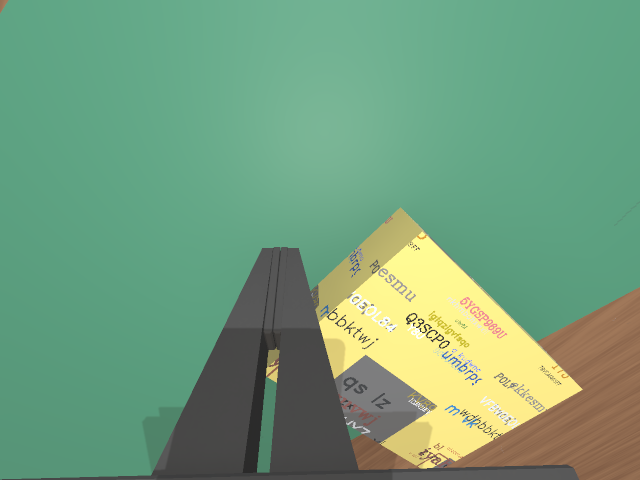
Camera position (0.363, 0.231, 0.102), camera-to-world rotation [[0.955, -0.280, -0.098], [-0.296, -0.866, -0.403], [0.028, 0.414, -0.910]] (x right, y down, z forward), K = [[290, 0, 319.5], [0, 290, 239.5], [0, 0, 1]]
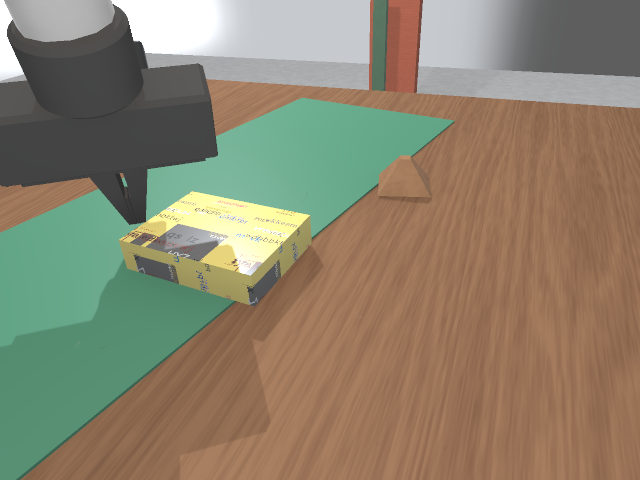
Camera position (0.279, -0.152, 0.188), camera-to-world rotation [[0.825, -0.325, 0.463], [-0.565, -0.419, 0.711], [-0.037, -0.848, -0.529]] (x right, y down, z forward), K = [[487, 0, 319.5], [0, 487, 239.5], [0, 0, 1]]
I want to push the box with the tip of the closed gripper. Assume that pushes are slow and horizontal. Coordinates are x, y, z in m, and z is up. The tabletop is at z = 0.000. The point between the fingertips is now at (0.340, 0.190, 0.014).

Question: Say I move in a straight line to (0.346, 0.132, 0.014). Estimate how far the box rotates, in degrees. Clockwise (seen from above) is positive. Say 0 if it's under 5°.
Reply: -27

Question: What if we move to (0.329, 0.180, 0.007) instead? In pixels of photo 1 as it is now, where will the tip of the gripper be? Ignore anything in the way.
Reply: (265, 280)

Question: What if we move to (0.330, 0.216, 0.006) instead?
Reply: (228, 189)

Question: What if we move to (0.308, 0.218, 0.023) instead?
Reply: (139, 219)

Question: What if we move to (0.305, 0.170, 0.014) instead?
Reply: (214, 327)
